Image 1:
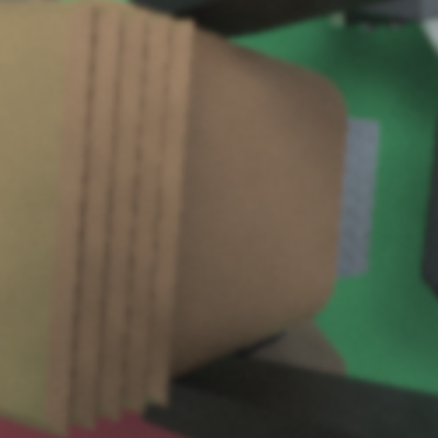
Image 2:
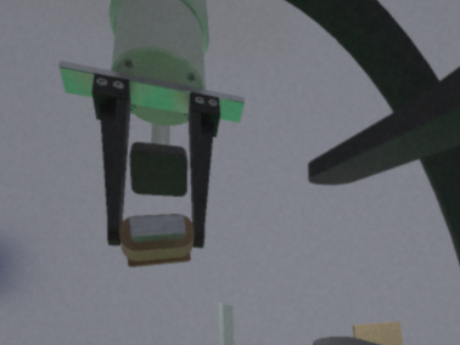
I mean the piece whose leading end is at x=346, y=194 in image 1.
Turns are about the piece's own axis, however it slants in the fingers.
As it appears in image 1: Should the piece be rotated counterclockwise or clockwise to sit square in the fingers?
counterclockwise
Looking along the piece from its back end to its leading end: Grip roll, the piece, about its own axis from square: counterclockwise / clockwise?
clockwise
